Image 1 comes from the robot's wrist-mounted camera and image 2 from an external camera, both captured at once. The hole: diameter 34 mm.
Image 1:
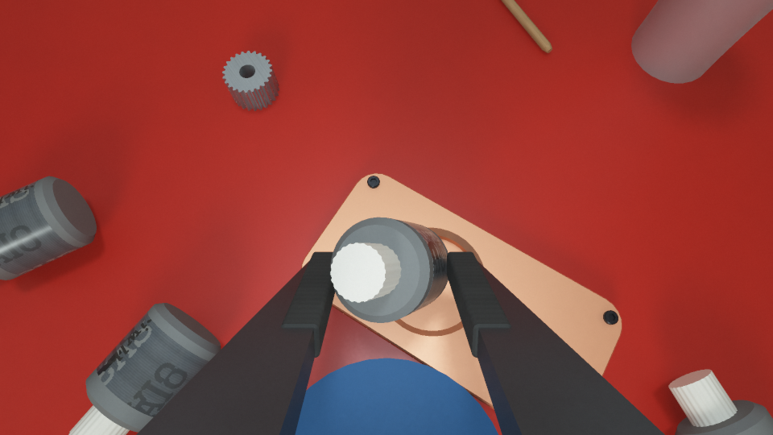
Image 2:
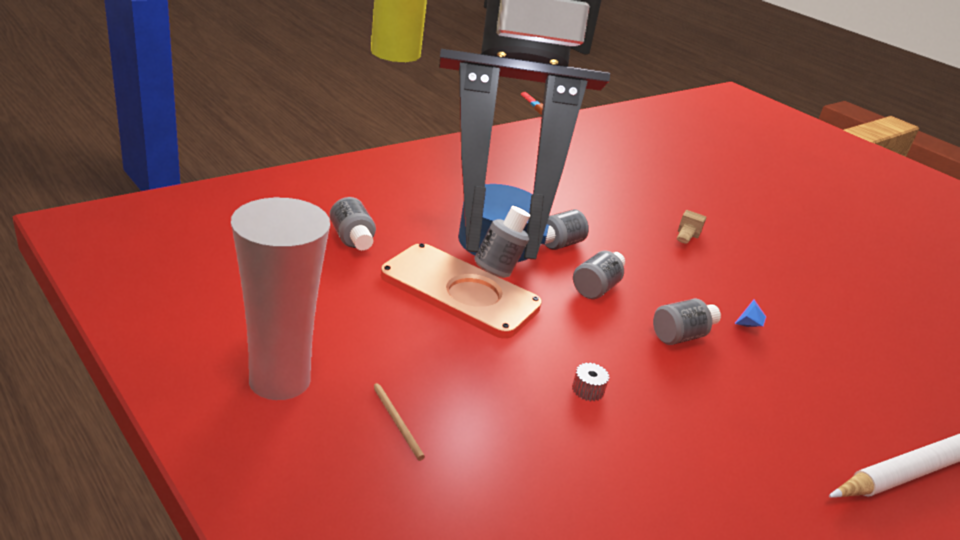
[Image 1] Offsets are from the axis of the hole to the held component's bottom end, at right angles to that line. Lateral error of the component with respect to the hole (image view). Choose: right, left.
Left
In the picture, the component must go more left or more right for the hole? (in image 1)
More right
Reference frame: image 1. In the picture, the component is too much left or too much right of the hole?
Too much left
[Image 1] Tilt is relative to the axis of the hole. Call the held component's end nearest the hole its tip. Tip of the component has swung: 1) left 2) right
2
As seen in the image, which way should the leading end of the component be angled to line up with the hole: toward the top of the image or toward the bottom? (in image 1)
bottom
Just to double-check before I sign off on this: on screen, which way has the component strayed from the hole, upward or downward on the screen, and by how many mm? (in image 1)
Upward, 0.7 mm
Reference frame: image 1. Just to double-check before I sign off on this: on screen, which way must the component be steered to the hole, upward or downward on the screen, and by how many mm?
Downward, 0.7 mm
